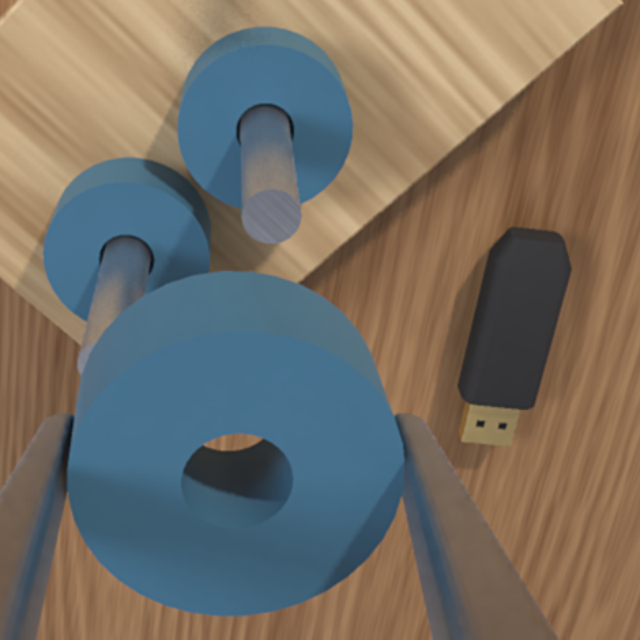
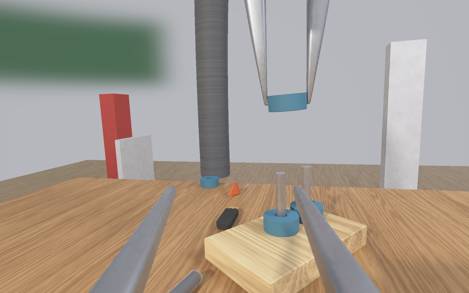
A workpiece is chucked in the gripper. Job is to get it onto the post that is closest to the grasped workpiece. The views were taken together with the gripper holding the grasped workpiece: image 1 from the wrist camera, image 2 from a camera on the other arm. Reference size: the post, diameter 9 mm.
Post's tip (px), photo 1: (271, 216)
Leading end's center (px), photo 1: (229, 408)
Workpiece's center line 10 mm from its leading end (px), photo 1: (235, 461)
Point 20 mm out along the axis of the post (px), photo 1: (276, 276)
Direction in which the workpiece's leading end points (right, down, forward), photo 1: [-0.06, -0.39, 0.92]
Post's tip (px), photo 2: (280, 172)
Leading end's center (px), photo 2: (287, 110)
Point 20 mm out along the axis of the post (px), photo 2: (280, 150)
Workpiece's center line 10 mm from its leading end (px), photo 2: (286, 98)
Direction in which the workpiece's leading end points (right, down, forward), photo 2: [0.09, 0.98, 0.17]
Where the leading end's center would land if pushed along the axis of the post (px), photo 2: (287, 173)
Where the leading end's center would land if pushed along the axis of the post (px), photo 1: (231, 205)
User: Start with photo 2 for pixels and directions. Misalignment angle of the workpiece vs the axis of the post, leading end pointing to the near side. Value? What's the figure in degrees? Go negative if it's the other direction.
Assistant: -3
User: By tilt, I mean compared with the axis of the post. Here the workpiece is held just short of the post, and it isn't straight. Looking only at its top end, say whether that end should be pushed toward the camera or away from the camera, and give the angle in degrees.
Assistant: Away from the camera, 3°
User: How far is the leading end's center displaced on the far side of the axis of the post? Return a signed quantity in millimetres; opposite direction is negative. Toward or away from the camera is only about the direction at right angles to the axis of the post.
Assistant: -1.4
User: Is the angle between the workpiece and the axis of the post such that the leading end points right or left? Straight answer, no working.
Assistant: Right
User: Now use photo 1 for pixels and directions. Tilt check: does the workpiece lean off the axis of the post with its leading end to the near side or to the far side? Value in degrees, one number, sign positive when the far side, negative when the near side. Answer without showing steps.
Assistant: 2
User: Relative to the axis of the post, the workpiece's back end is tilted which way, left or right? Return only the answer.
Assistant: Right
